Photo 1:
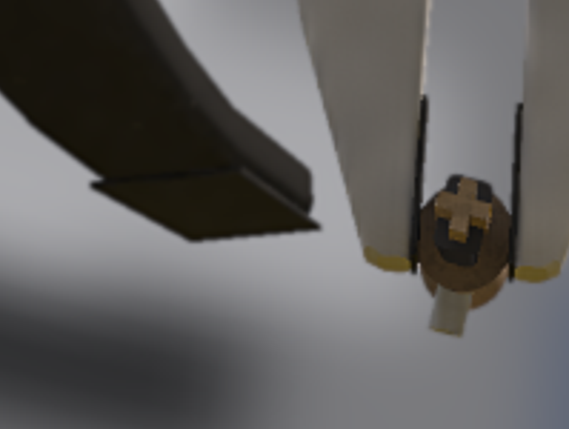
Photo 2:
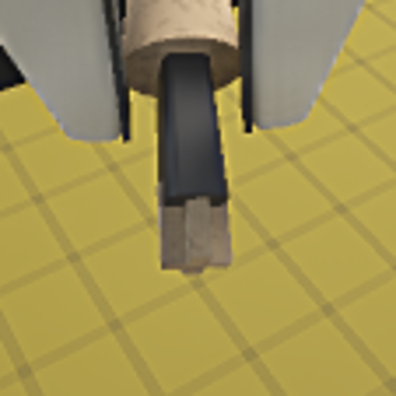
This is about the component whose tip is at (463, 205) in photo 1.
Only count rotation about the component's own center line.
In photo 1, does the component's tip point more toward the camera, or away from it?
Toward

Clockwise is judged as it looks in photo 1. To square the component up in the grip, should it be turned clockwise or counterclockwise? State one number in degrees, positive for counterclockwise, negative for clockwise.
10
